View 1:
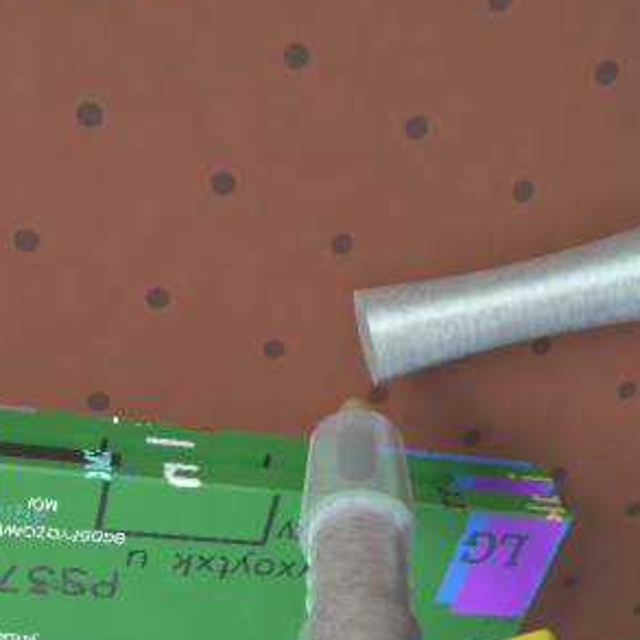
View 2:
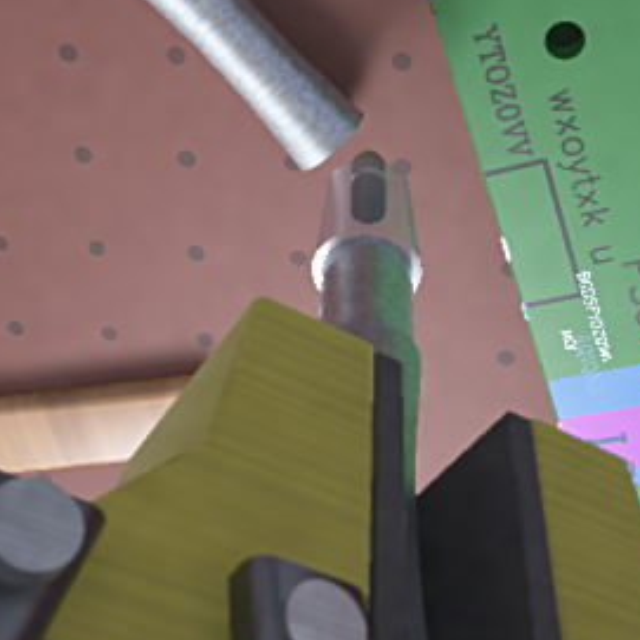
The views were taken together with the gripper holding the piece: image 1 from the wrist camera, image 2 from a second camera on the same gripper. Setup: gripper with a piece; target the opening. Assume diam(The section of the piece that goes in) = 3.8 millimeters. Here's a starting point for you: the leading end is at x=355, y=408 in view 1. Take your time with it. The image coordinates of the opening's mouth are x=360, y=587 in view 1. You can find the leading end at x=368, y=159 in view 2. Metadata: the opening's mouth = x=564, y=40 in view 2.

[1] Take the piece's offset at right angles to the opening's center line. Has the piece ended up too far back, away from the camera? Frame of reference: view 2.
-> Yes
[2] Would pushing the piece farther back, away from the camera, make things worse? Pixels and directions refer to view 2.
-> Yes
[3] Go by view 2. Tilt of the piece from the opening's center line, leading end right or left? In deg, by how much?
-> Left, 7°
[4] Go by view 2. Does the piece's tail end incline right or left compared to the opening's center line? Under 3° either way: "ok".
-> Right
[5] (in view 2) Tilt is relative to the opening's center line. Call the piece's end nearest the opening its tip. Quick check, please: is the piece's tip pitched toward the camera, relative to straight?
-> Yes
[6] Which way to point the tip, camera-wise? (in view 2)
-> Away from the camera.
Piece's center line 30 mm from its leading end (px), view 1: x=360, y=619
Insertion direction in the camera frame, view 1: [-0.22, -0.61, 0.77]
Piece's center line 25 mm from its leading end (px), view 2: x=366, y=307
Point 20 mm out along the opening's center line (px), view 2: x=573, y=112
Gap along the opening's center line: 0 mm
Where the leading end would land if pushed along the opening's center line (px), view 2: x=369, y=157
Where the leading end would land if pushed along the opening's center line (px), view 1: x=355, y=406
